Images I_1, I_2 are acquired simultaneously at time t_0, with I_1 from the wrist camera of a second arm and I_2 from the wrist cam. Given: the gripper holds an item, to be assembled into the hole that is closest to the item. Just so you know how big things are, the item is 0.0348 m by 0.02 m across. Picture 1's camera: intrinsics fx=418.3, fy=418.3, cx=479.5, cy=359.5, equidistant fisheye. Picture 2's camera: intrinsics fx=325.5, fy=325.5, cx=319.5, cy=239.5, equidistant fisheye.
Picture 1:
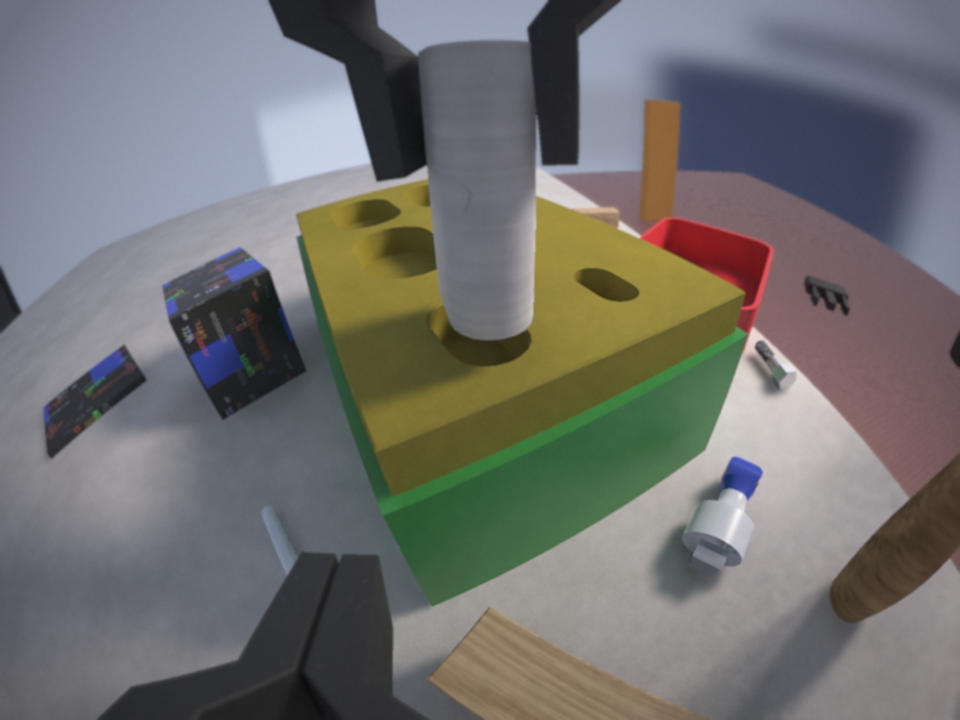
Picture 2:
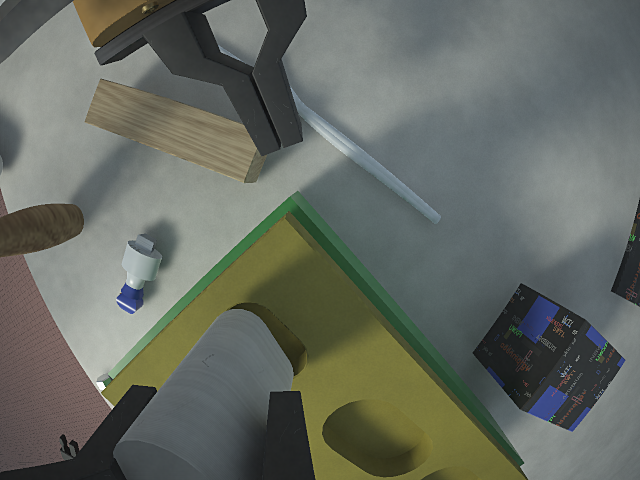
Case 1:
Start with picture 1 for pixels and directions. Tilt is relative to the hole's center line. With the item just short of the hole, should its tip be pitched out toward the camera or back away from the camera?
Out toward the camera

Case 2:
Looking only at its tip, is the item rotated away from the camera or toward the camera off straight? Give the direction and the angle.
Away from the camera, 2°

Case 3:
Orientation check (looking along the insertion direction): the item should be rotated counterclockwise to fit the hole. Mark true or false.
True

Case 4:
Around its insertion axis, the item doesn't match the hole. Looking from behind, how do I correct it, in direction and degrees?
Counter-clockwise by 13°

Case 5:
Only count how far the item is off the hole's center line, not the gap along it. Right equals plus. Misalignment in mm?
2.5 mm

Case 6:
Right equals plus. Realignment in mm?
-2.5 mm

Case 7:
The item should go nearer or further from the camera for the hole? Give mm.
Further, 1.4 mm.

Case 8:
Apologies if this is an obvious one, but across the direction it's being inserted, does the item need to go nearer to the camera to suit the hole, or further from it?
further

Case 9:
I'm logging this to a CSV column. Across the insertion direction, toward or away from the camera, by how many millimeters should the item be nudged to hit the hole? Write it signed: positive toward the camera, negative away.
-1.4

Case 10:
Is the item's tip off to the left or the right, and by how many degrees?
The left, 2°

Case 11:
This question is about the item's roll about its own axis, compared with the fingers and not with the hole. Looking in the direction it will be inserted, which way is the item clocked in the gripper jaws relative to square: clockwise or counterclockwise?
Counterclockwise
